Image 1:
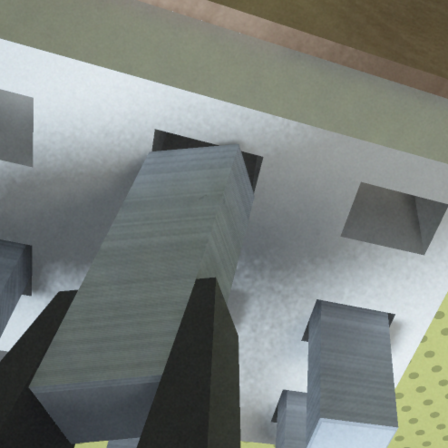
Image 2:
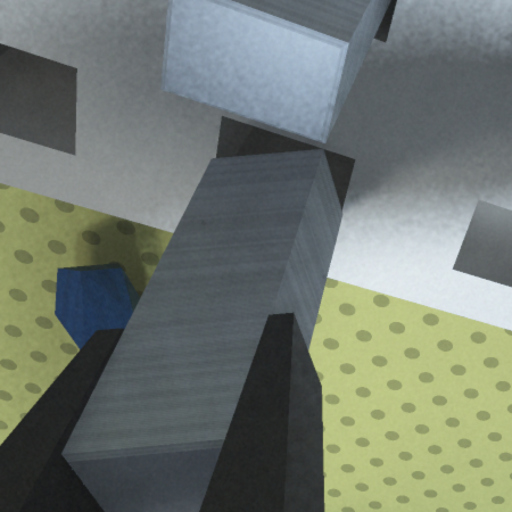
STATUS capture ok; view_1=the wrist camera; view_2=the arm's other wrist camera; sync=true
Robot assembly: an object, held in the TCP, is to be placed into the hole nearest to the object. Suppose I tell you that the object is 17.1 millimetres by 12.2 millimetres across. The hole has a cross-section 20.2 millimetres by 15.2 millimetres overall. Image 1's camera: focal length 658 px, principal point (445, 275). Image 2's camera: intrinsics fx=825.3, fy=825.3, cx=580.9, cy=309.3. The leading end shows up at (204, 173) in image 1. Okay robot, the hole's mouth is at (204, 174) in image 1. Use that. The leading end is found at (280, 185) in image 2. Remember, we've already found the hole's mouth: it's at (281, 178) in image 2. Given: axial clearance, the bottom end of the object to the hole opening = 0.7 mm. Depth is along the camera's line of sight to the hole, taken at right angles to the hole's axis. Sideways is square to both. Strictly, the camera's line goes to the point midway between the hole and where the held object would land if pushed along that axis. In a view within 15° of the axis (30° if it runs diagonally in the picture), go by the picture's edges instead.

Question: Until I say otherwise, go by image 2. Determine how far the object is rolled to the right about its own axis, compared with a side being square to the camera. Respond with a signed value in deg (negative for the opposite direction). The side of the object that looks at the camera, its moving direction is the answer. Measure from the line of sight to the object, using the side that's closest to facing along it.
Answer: -32
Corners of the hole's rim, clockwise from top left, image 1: (154, 128), (263, 156), (248, 215), (145, 192)
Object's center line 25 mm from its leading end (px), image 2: (243, 285)
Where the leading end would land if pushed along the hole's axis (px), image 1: (204, 171)
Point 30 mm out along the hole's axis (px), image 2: (221, 296)

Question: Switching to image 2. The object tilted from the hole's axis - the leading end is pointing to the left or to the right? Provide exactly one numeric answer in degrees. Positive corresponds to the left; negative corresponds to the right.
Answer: 3

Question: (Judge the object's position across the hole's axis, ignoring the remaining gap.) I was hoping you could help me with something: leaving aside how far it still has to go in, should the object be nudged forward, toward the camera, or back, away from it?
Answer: forward

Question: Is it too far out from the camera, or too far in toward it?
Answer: Too far out from the camera, 1 mm.
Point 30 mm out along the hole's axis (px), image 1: (179, 275)

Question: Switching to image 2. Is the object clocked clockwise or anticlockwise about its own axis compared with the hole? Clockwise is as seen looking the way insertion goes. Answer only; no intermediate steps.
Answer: Anticlockwise

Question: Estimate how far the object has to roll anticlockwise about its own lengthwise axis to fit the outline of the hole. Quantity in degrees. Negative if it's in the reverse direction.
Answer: -25
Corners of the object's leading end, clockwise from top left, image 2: (217, 159), (321, 150), (339, 209), (241, 218)
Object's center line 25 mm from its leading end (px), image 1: (174, 252)
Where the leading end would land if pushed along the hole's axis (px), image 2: (281, 182)
